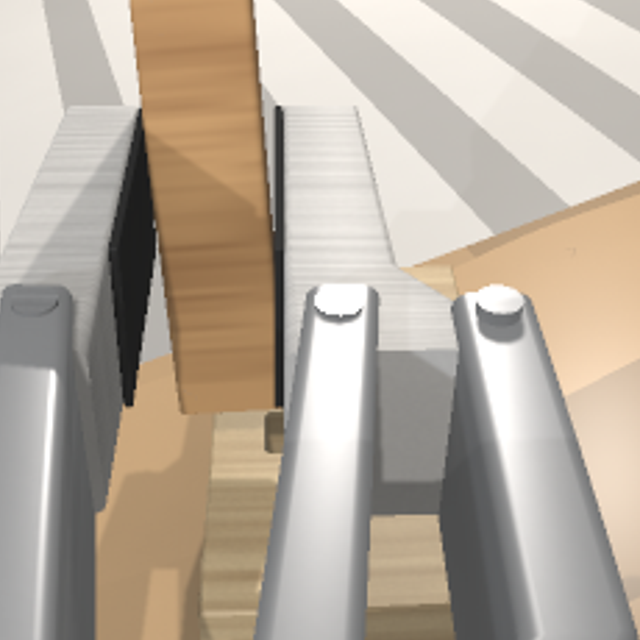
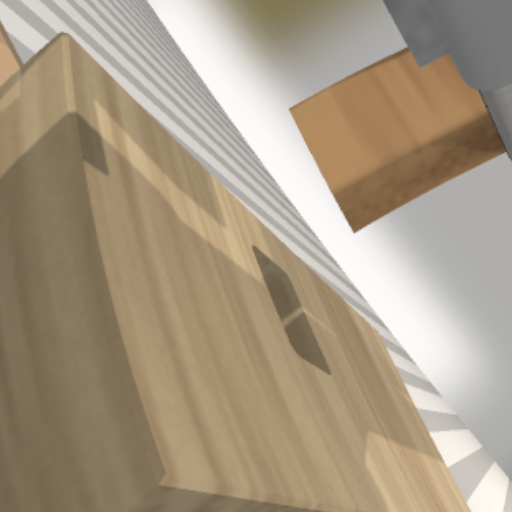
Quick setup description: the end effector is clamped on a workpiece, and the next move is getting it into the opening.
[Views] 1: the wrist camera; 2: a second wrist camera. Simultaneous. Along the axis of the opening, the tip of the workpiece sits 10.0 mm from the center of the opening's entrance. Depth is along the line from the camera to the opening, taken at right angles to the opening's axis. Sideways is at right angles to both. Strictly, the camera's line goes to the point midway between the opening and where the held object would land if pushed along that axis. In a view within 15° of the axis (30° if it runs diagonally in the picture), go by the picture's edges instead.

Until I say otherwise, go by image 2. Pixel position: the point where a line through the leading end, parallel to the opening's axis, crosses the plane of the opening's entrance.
(244, 220)

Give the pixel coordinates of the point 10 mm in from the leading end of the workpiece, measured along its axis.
(400, 126)

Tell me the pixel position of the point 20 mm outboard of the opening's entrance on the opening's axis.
(447, 213)

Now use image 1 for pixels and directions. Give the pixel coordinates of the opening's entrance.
(316, 430)

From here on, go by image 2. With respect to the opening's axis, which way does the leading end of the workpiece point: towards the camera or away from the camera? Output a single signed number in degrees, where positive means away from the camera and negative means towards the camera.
-6

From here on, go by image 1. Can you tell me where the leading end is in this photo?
(233, 394)

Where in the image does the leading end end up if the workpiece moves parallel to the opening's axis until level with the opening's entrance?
(237, 449)

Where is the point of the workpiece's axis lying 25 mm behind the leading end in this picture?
(216, 230)

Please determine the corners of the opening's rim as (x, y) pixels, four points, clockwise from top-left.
(264, 411), (365, 408), (370, 450), (264, 454)

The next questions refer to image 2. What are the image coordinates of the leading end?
(320, 170)

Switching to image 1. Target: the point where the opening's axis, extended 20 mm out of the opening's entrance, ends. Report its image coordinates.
(313, 316)

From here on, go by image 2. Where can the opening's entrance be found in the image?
(290, 310)

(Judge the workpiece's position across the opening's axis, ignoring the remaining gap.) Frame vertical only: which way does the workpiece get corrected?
Toward the bottom
